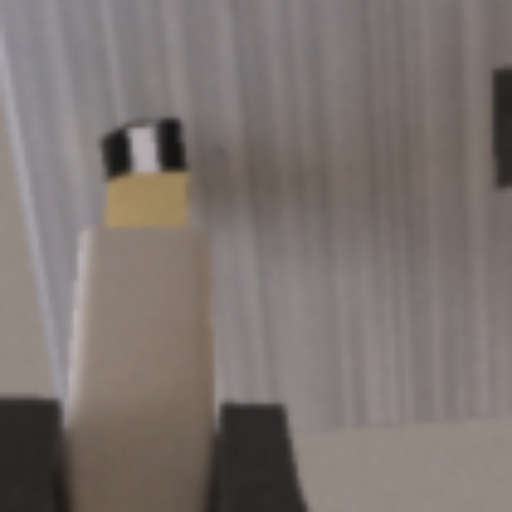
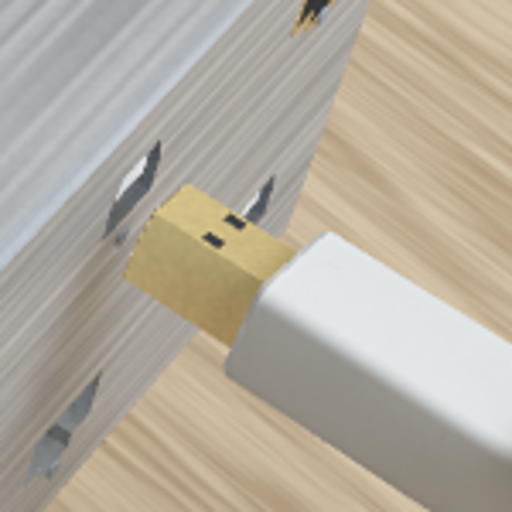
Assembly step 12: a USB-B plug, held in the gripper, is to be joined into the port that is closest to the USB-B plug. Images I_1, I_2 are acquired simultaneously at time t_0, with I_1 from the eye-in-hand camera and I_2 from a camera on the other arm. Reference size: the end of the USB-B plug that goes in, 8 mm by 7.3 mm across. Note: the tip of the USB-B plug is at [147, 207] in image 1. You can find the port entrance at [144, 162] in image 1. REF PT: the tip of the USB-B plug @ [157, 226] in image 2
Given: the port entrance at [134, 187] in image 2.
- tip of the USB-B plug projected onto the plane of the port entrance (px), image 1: [148, 186]
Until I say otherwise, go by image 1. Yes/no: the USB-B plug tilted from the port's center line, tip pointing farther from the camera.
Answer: no
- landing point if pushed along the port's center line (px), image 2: [119, 204]
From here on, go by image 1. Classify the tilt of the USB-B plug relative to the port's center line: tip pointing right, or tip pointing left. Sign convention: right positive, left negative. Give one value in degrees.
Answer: -1
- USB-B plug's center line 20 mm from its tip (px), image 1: [143, 338]
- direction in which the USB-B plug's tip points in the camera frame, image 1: [0.00, -0.59, 0.80]
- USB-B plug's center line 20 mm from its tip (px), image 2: [351, 351]
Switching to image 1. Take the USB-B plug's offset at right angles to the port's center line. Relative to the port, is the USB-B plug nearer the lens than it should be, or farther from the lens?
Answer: Farther
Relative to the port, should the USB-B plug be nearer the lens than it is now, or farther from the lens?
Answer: Nearer
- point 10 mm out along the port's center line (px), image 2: [232, 243]
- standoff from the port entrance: 0.4 cm
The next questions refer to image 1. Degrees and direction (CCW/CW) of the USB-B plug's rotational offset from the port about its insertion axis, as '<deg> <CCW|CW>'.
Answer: 8 CW
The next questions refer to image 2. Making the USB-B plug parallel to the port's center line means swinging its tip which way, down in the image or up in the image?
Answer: down
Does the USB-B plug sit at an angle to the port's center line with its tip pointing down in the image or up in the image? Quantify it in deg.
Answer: 3° up
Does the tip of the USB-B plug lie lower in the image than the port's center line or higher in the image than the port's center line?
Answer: lower
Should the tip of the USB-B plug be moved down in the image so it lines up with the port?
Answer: no
